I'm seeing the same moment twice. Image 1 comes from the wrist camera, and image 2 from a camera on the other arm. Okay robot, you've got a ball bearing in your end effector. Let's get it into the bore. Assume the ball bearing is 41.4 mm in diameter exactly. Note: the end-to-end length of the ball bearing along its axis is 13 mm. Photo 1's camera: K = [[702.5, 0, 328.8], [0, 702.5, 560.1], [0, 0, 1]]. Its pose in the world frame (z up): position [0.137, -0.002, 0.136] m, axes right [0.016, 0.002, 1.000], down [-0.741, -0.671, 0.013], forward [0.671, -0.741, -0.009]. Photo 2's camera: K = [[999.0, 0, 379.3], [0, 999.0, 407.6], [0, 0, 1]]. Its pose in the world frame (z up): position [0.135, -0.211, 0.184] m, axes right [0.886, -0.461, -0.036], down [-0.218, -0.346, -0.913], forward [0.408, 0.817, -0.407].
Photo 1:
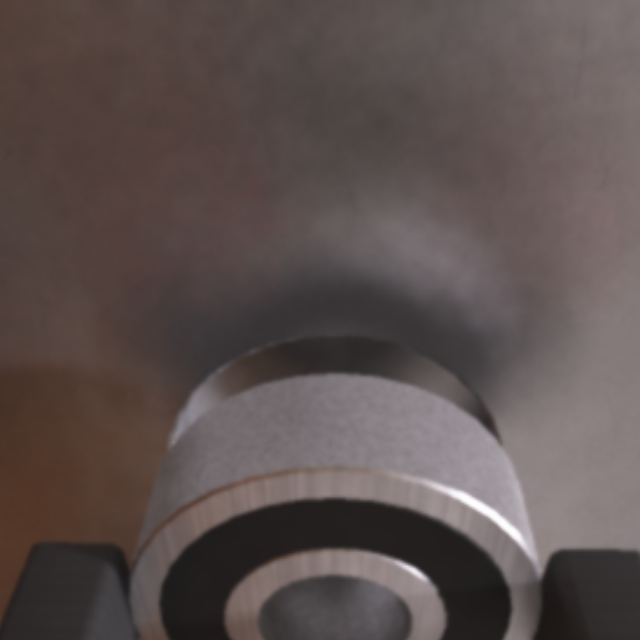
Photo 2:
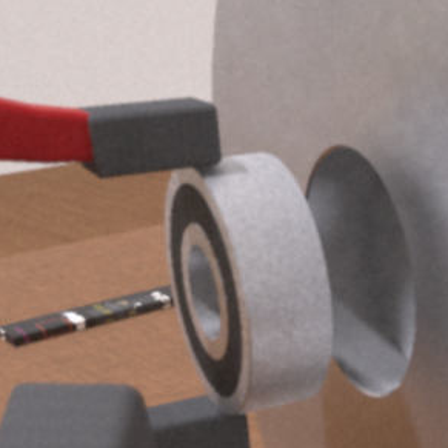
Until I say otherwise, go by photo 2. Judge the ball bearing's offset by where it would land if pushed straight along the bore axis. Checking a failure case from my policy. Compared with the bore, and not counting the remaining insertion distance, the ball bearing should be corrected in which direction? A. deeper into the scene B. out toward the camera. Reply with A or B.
B
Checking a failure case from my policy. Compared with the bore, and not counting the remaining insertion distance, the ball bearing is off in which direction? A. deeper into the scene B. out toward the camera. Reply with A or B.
A
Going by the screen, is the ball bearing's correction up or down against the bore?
The correction is down on the screen.
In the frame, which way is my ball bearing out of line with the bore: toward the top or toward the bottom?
top
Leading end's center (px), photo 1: [336, 531]
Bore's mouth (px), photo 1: [334, 485]
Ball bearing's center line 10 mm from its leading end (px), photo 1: [335, 599]
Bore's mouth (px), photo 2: [353, 274]
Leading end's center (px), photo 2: [279, 279]
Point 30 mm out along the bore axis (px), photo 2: [183, 304]
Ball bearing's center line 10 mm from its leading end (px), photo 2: [223, 289]
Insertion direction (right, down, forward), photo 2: [0.89, -0.22, 0.41]
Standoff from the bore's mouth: 12.0 mm
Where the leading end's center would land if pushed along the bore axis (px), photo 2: [344, 267]
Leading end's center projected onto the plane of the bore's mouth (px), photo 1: [337, 463]
